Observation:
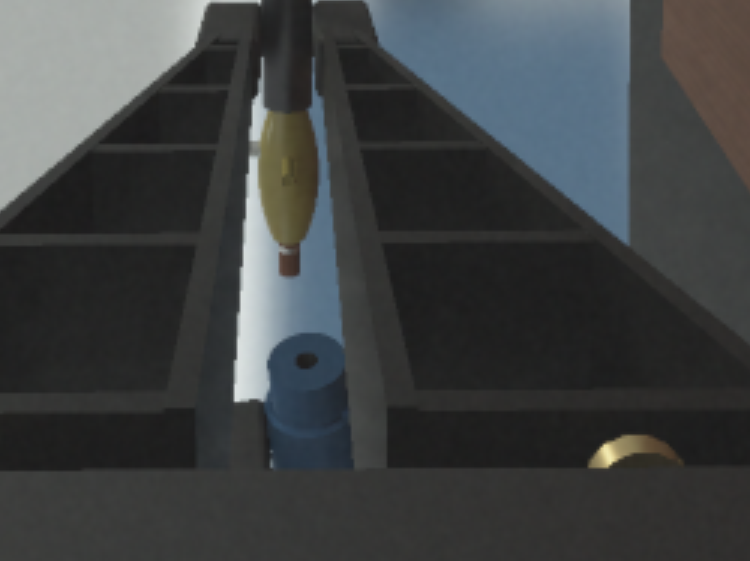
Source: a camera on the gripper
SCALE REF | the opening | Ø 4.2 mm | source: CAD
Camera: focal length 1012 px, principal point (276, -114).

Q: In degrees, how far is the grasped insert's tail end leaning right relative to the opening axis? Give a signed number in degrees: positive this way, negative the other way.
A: 6
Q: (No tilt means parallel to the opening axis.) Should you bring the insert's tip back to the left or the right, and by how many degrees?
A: The right, 6°
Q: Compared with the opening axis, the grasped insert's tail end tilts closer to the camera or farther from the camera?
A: Farther
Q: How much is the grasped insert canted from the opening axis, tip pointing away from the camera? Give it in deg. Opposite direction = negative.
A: -7
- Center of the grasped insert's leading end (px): (289, 272)
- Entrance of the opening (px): (306, 360)
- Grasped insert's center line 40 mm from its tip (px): (287, 50)
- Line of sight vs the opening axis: 49°
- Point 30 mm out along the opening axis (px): (287, 215)
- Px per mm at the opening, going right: 5.6
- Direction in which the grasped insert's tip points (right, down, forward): [0.01, 0.99, 0.15]
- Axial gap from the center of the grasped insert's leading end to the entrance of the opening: 18 mm
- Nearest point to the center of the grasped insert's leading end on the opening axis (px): (295, 273)
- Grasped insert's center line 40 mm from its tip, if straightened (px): (261, 64)
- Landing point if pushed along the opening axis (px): (301, 359)
